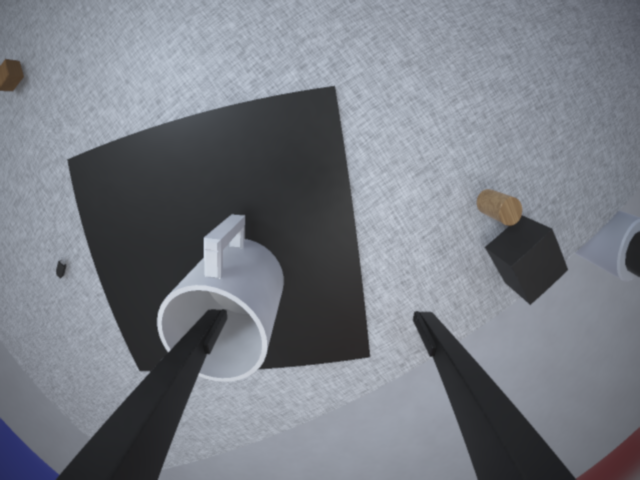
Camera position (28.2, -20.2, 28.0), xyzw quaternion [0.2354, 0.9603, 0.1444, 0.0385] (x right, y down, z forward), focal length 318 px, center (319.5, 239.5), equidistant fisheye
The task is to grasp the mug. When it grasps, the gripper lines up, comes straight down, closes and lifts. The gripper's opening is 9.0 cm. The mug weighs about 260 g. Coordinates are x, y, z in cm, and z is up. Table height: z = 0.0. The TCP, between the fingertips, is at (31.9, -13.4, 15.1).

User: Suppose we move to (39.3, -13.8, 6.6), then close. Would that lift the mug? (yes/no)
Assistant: no

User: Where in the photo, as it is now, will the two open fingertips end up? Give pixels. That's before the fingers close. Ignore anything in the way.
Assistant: (180, 288) and (290, 293)

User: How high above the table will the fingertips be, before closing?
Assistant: 6.6 cm
